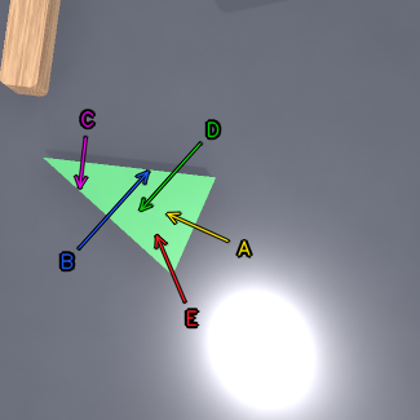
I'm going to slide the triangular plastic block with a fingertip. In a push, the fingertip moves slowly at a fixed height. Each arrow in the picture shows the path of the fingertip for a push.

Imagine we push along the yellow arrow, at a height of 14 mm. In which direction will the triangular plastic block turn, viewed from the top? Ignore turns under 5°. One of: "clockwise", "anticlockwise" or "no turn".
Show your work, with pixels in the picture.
The push goes from (228, 241) to (167, 213).
In the picture, it goes mostly left.
The center of mass is at (144, 203).
The push's line passes through the center of mass.
Pushing left, through the center of mass, slides it with almost no turn.
Answer: no turn
